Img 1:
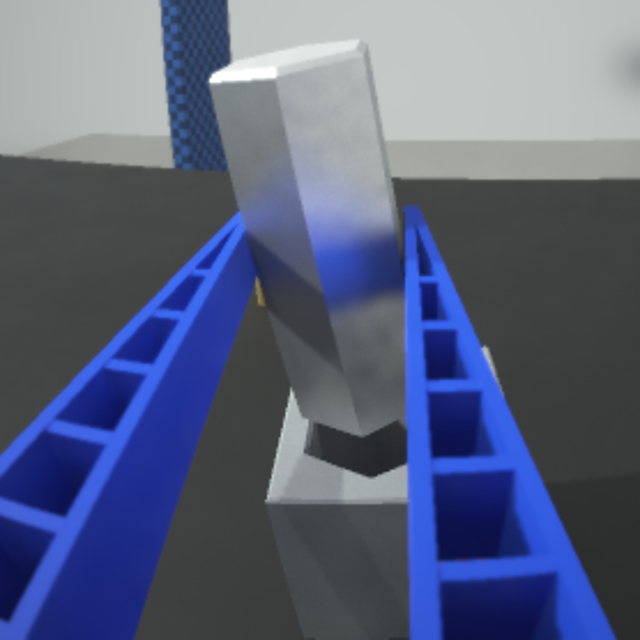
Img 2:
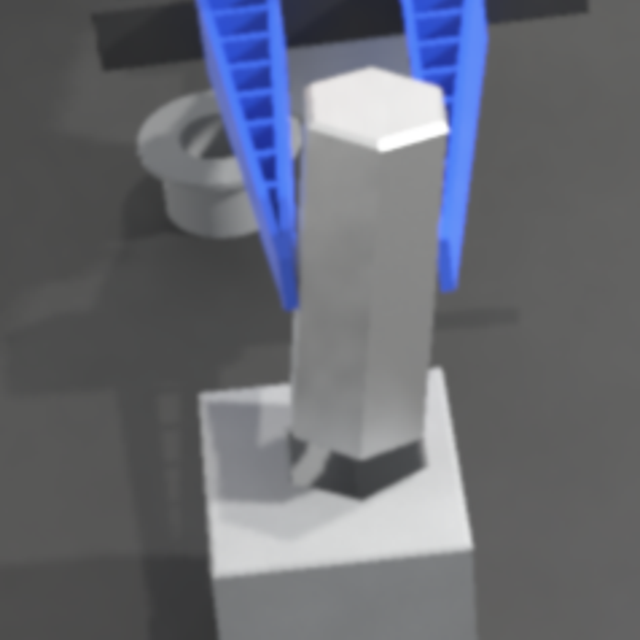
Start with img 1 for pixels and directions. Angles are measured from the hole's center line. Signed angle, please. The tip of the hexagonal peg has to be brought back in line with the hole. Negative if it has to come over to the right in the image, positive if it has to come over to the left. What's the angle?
7°
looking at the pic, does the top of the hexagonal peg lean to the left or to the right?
left
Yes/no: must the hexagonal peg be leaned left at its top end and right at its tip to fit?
no
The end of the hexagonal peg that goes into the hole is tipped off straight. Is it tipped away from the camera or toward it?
away
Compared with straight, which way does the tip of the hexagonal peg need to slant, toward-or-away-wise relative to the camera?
Toward the camera
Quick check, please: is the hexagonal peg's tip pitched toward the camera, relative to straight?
No
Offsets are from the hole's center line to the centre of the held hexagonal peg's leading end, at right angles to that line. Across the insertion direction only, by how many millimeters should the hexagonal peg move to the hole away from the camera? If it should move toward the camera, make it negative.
-1.7 mm
